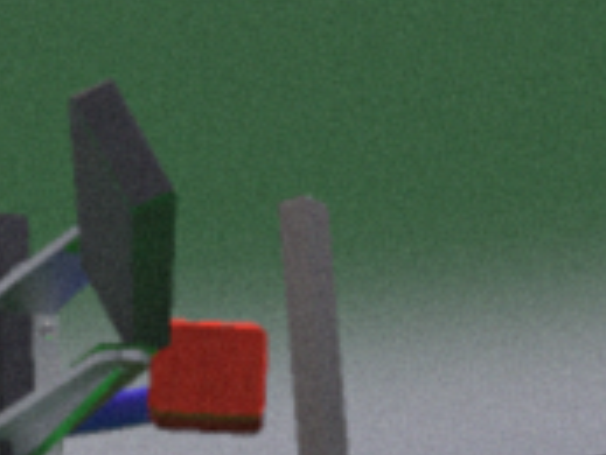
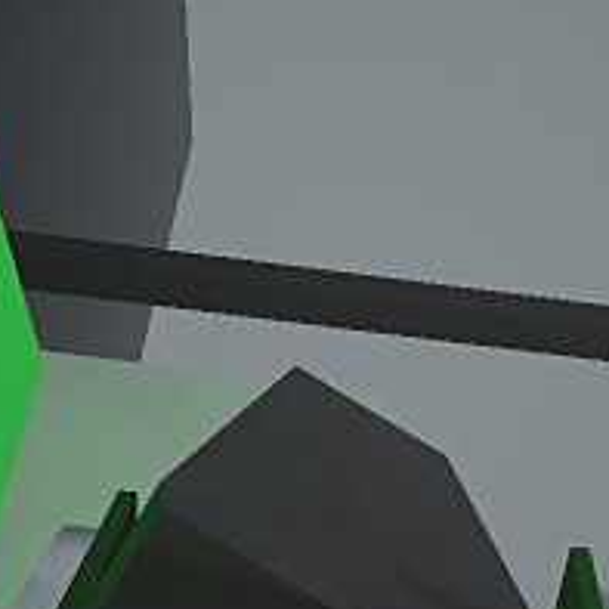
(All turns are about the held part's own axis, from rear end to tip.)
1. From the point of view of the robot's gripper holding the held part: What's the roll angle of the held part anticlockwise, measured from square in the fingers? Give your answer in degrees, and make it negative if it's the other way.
-24
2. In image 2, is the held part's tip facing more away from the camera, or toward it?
away
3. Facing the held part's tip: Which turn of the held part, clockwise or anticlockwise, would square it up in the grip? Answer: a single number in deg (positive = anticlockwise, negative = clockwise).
-24
